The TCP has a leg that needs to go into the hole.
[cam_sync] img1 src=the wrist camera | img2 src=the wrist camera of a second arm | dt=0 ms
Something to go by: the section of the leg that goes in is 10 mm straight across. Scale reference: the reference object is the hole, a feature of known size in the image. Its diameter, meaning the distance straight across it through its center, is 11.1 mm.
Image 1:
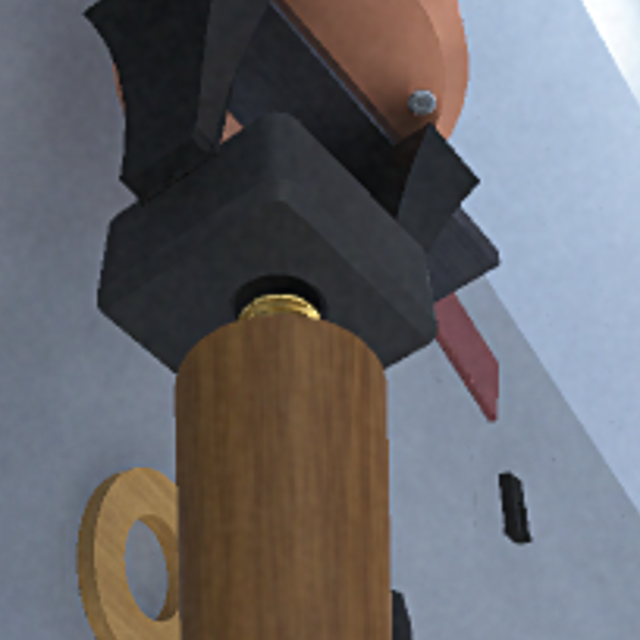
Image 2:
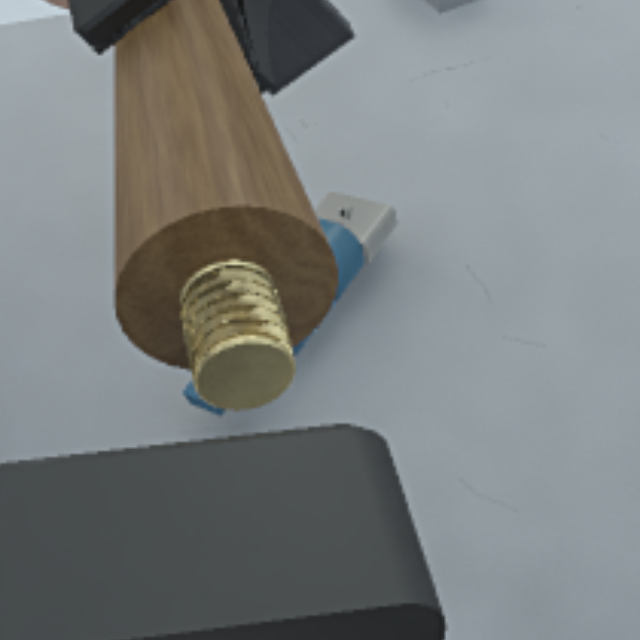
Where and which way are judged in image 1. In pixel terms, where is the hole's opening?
(277, 312)

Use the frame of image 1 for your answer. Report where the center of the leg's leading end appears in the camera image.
(279, 324)

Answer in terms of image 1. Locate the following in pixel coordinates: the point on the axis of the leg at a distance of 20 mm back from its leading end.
(282, 466)

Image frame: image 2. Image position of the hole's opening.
(192, 532)

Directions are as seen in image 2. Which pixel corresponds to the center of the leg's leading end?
(245, 377)

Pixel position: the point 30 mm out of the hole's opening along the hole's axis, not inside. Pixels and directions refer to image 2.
(154, 273)

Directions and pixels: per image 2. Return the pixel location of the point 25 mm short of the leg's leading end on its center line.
(205, 193)

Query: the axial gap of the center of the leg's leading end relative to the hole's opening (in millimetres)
10.9

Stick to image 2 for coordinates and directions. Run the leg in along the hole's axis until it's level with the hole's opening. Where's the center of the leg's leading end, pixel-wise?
(268, 483)

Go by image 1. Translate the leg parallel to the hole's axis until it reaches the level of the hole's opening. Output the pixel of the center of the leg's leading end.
(277, 261)

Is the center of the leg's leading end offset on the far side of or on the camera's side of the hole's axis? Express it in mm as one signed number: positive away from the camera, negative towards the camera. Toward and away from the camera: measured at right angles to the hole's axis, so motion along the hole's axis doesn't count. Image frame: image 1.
-8.5

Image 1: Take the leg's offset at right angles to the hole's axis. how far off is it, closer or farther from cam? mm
closer, 8.5 mm

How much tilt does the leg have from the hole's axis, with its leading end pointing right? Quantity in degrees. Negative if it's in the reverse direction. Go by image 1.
0

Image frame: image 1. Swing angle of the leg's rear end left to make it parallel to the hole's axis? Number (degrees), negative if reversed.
0

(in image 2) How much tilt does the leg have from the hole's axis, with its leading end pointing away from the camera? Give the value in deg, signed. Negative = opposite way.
0
